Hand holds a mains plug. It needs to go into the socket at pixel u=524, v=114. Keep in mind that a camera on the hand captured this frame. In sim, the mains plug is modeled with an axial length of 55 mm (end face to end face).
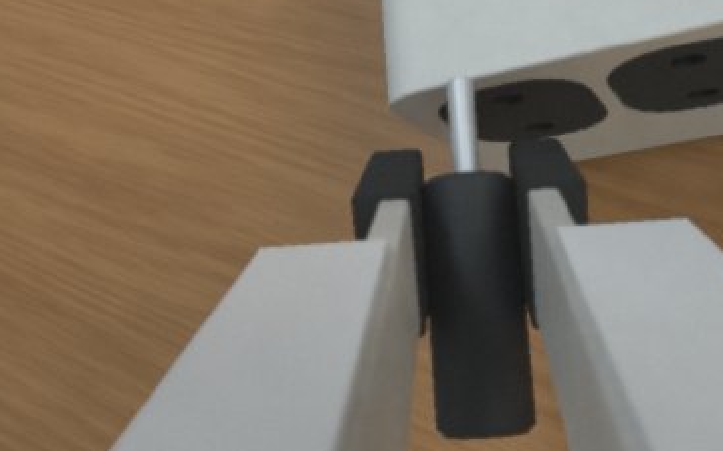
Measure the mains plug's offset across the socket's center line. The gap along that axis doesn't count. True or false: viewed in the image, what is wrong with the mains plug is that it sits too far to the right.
False
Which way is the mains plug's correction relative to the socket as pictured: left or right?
Right
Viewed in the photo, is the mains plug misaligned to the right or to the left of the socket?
Left
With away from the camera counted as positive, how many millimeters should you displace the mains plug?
17.0 mm
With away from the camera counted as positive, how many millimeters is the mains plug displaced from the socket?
-17.0 mm
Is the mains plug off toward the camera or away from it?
toward
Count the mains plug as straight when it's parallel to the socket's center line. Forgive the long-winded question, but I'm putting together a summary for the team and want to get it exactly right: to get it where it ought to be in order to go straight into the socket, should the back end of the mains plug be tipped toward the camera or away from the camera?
Toward
